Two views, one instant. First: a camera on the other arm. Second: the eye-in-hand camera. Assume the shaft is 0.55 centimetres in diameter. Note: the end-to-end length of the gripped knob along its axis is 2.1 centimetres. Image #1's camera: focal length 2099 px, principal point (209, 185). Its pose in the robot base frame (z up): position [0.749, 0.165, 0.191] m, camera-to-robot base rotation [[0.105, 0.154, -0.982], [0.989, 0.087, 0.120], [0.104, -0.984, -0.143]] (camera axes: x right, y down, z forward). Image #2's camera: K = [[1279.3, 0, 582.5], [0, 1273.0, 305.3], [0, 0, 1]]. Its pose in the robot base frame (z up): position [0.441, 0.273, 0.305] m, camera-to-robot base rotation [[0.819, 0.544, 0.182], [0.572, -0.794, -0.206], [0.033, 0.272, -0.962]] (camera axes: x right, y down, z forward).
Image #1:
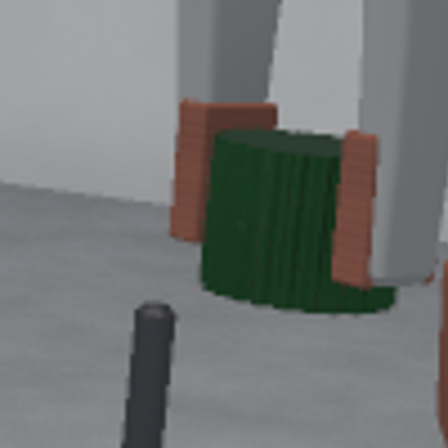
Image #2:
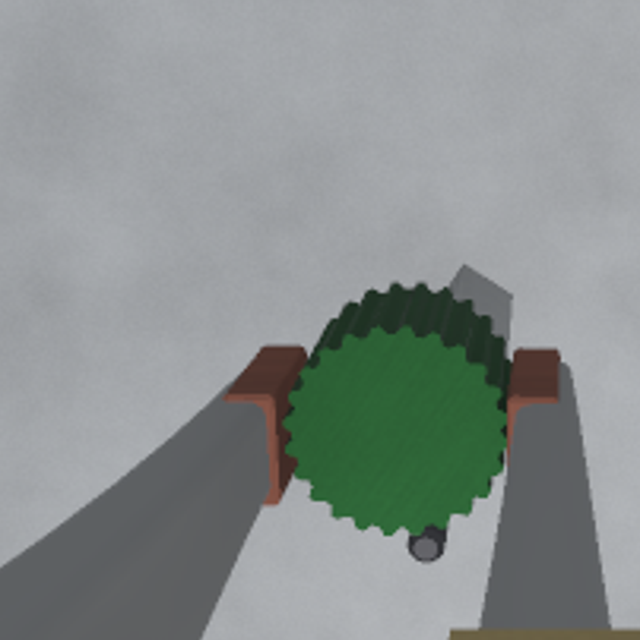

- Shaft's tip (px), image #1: (156, 305)
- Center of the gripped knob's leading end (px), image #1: (296, 292)
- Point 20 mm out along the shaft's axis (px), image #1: (172, 157)
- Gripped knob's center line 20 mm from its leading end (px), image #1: (312, 153)
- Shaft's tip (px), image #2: (425, 548)
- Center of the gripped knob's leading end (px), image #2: (413, 377)
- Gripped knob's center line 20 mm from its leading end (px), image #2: (398, 429)
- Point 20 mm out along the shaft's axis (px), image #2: (412, 618)
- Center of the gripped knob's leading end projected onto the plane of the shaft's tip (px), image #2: (413, 377)
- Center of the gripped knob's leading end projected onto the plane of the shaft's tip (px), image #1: (296, 293)
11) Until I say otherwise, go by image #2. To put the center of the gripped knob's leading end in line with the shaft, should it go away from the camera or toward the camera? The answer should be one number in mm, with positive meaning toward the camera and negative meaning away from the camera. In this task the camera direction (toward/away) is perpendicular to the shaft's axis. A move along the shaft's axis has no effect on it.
-25.6
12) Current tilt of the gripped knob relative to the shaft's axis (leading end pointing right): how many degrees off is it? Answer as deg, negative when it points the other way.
0
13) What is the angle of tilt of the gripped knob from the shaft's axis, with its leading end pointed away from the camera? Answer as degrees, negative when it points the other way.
0
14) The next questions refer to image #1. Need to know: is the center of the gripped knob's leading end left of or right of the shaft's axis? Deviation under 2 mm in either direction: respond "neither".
Right
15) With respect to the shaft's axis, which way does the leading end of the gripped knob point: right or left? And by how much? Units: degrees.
0°
